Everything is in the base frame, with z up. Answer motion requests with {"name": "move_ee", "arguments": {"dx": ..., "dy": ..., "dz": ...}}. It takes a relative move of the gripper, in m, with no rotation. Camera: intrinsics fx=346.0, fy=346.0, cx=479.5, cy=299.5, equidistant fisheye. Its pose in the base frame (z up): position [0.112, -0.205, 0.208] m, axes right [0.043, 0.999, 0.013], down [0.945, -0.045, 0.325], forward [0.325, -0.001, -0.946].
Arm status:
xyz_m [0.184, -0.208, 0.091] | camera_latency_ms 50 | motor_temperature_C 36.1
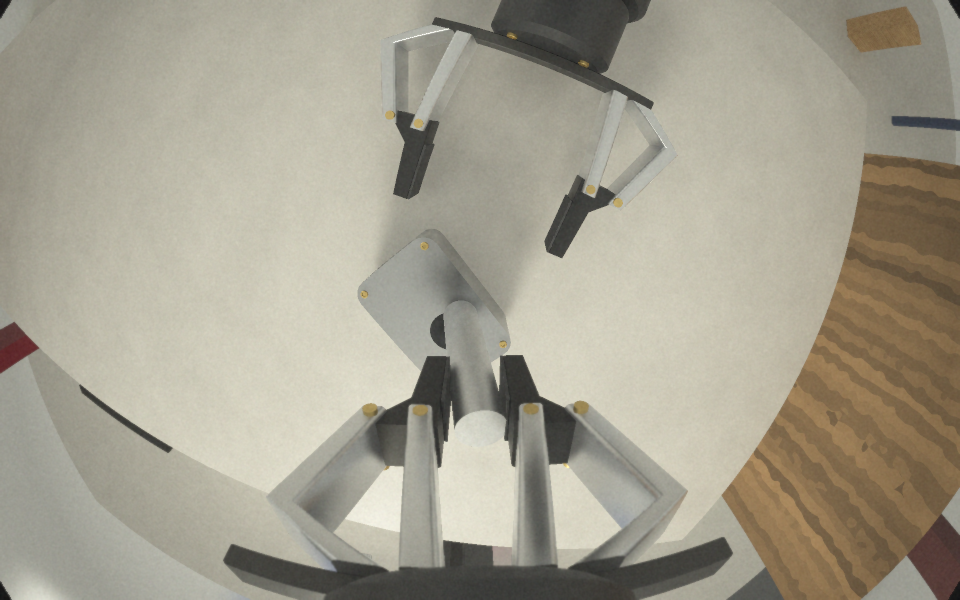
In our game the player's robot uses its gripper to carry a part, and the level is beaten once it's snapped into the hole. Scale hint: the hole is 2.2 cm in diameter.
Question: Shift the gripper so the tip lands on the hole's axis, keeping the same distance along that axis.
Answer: {"name": "move_ee", "arguments": {"dx": 0.009, "dy": -0.006, "dz": 0.000}}
